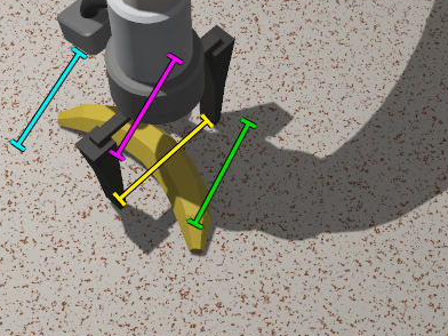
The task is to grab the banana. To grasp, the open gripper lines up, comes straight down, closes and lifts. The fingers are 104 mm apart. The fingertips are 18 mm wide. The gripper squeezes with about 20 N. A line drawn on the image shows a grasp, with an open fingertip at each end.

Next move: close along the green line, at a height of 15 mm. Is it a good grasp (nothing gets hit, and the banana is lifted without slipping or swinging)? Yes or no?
No
